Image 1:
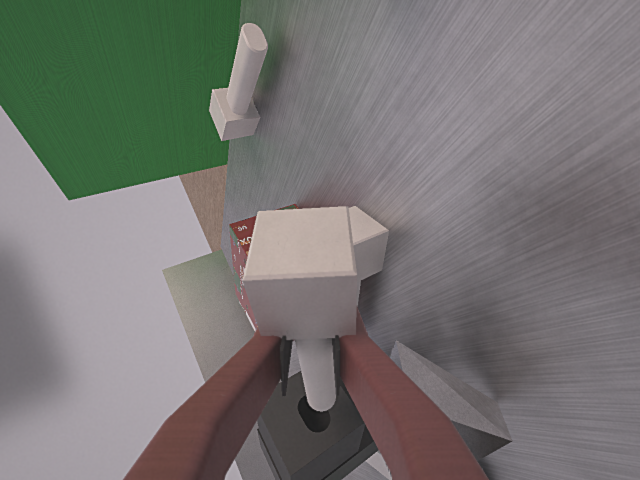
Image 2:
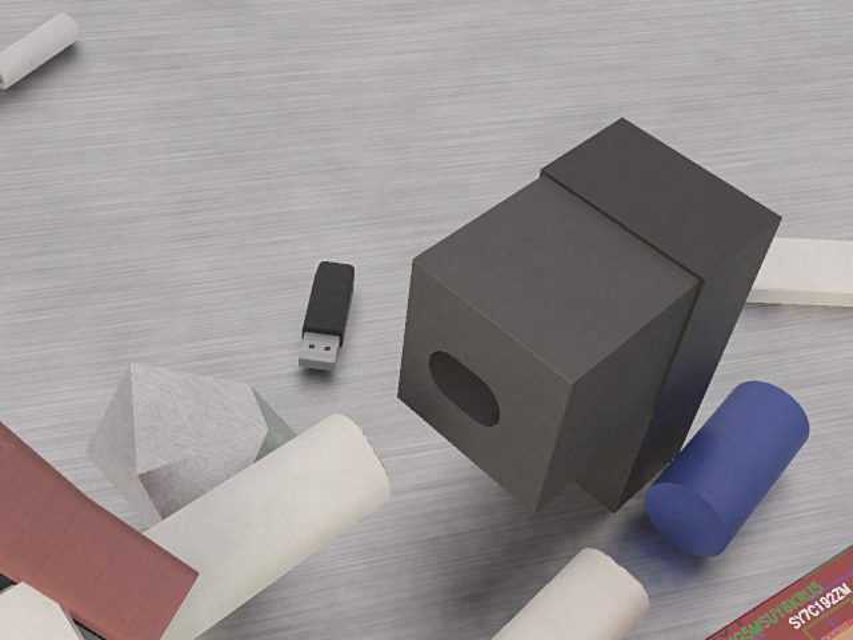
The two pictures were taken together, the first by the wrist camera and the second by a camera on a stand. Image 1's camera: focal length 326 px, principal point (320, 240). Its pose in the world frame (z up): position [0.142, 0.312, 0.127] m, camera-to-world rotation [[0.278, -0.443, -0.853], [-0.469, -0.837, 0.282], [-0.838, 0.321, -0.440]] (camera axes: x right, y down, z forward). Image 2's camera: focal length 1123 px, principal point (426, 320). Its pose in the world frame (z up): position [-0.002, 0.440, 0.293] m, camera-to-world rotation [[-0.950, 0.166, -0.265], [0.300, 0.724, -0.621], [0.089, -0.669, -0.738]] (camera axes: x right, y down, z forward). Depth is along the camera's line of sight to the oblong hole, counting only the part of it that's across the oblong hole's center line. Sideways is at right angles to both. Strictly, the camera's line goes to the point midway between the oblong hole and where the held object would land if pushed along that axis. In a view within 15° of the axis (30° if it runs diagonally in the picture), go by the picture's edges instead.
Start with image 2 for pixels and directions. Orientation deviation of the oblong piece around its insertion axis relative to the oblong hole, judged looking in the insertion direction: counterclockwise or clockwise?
clockwise
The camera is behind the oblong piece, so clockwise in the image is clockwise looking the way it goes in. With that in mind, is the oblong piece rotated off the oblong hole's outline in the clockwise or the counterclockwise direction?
It's rotated off in the clockwise direction.
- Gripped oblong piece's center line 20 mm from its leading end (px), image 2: (298, 498)
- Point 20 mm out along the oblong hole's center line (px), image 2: (406, 431)
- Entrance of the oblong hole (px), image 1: (313, 412)
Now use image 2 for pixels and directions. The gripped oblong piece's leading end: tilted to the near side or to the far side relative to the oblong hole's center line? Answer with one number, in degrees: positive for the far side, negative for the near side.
5.6
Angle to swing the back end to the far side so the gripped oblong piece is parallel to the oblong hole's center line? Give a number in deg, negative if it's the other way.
5.6
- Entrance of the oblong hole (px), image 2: (463, 388)
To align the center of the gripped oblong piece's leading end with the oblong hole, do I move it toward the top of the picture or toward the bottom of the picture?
Down
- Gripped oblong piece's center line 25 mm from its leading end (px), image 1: (318, 368)
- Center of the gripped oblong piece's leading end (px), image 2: (361, 456)
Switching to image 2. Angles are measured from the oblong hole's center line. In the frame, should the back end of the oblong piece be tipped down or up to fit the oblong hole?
down
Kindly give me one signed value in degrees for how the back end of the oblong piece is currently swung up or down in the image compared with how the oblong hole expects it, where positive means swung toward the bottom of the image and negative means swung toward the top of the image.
-2.5°
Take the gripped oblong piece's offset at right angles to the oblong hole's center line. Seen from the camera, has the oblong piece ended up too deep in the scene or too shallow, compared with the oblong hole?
Too deep
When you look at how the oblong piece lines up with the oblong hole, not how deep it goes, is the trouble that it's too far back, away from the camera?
Yes
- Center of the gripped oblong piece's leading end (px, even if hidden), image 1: (321, 389)
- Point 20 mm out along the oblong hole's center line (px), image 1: (314, 397)
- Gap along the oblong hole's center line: 31.9 mm
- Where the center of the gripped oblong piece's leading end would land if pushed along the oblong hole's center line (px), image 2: (453, 387)
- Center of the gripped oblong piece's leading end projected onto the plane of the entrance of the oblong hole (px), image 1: (319, 414)
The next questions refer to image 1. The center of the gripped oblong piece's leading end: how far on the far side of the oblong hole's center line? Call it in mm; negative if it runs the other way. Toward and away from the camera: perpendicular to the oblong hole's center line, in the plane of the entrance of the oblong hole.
-1.1
